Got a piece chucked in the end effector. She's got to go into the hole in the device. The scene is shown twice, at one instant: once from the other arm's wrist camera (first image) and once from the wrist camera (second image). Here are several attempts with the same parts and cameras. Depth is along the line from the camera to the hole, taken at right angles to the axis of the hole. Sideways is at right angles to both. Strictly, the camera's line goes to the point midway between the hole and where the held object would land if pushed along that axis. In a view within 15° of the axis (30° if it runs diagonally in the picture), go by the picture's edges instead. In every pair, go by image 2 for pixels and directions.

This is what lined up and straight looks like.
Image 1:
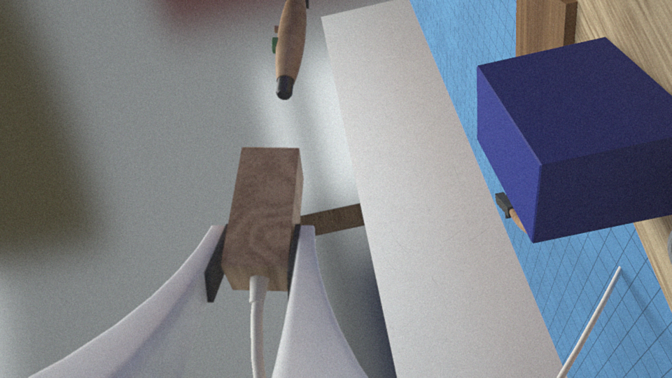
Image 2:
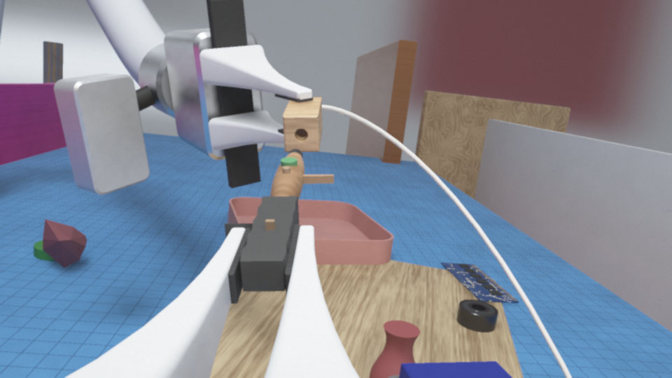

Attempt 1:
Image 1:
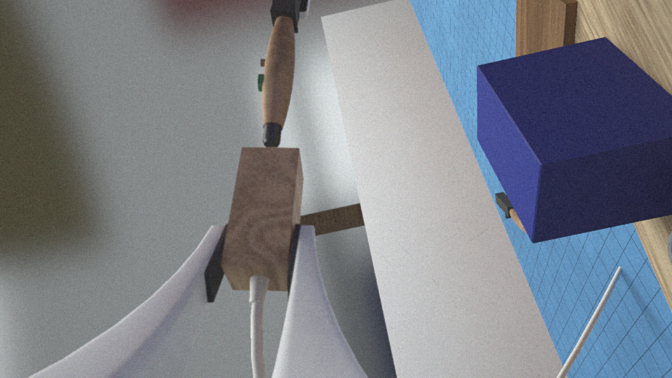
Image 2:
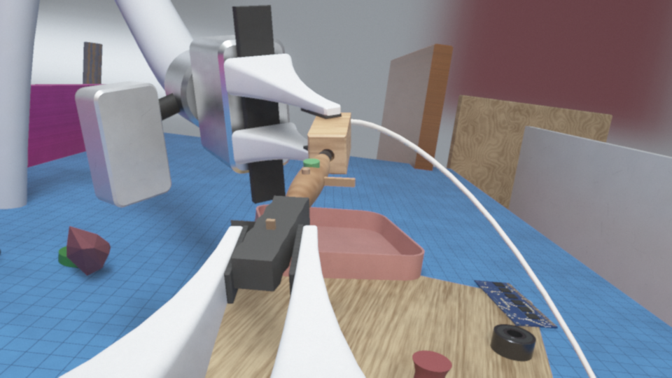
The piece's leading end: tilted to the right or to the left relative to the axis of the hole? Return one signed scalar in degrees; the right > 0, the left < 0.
5
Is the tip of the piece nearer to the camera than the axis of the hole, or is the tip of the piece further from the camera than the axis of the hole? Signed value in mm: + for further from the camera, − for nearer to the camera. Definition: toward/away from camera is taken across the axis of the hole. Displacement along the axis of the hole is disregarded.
-1.7
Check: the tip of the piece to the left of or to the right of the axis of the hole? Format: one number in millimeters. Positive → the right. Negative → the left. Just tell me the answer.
-0.6
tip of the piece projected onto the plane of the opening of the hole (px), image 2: (326, 151)

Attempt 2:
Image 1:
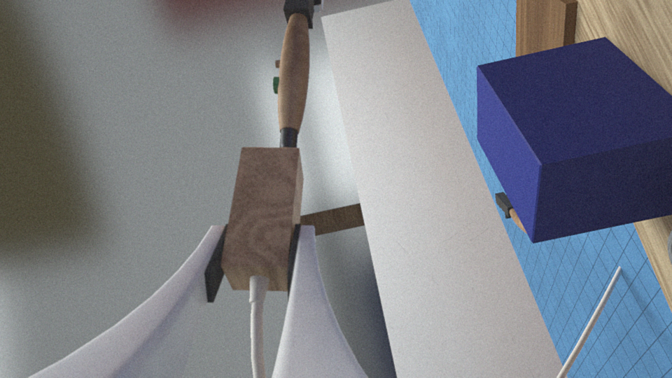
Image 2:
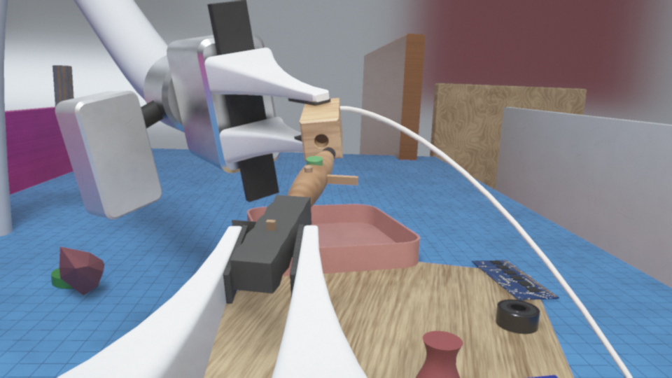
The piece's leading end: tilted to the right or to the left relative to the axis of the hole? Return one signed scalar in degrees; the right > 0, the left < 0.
10
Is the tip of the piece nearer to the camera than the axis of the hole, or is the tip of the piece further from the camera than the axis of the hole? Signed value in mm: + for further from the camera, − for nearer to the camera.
2.0
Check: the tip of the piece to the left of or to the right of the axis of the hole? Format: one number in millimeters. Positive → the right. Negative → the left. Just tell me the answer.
3.3
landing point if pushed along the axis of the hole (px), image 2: (329, 147)

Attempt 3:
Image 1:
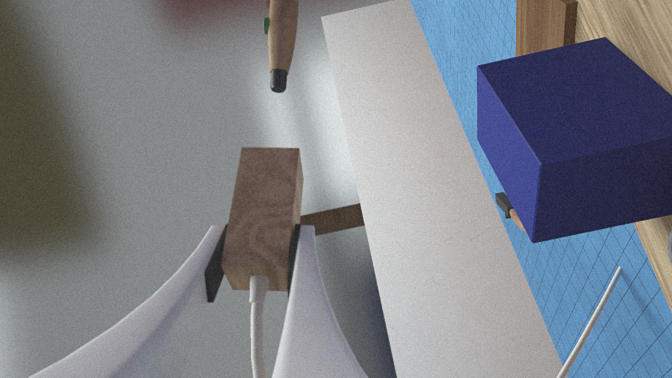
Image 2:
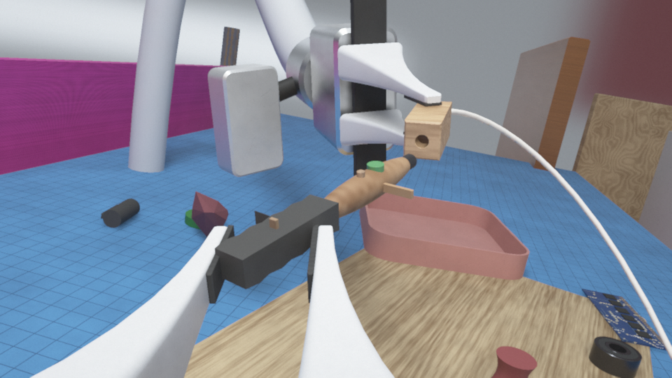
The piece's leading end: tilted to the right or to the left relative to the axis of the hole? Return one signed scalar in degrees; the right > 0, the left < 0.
16
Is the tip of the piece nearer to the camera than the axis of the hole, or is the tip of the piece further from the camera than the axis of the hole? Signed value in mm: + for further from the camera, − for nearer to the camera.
-2.5
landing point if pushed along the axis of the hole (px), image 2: (424, 136)

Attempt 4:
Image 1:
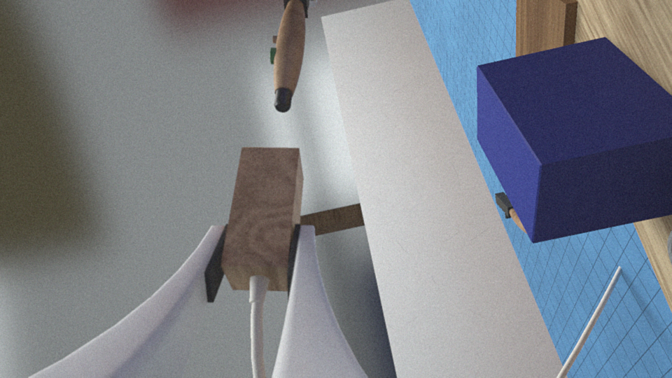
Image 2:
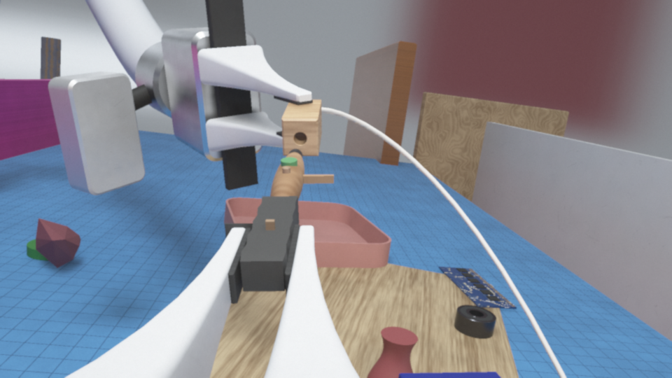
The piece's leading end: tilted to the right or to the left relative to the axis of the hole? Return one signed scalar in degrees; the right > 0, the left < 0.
0
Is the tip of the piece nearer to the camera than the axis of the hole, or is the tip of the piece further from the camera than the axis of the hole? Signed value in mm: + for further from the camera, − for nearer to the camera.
0.0
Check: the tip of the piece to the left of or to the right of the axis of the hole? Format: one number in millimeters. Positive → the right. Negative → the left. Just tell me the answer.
0.0
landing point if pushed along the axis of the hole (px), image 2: (300, 138)

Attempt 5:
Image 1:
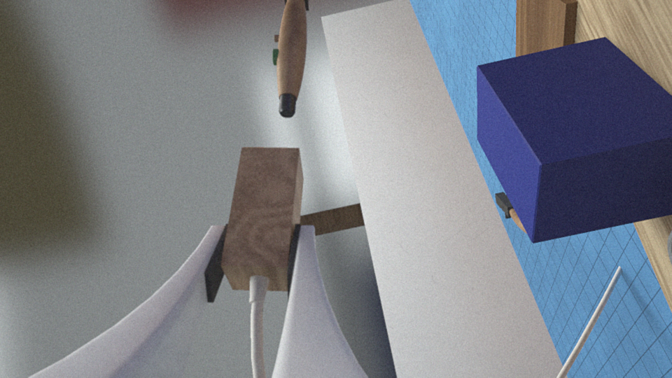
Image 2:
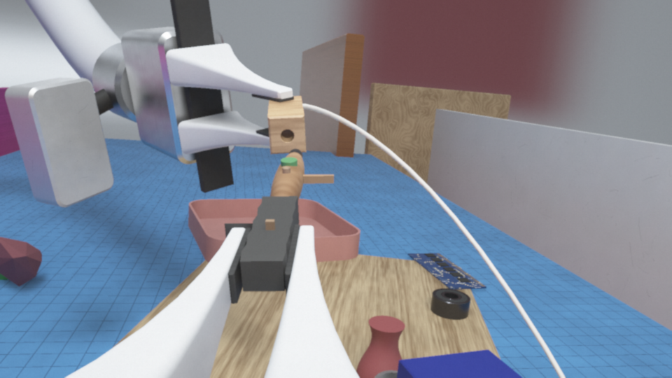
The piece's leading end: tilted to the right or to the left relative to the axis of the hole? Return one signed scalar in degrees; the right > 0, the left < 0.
6
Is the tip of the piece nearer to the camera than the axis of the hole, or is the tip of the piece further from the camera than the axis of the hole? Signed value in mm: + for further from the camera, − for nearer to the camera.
1.1
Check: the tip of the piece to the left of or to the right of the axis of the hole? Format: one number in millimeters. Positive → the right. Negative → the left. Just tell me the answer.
2.7
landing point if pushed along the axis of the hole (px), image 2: (294, 138)
